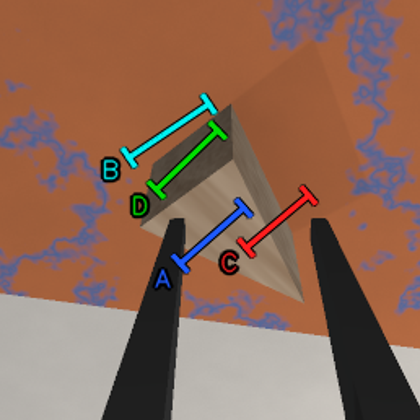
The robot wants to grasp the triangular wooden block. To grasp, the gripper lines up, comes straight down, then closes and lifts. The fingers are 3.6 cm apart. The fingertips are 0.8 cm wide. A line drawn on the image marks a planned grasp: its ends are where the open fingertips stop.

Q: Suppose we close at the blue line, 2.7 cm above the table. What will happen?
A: A finger hits the triangular wooden block on the way in.
